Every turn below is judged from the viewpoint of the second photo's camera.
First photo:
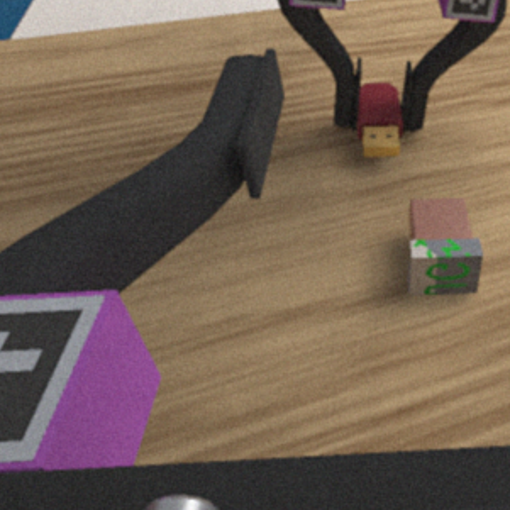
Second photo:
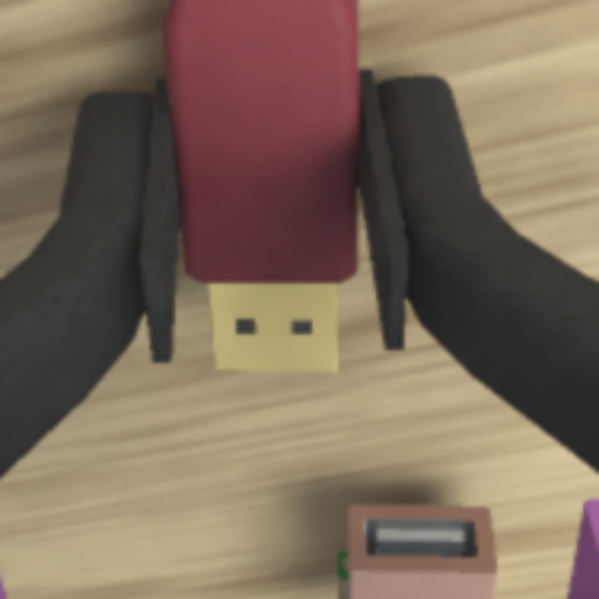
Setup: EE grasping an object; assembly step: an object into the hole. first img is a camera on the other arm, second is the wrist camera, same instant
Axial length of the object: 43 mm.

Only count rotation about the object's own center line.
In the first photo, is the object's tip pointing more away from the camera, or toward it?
toward
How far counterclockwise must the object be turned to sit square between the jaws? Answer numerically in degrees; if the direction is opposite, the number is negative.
5
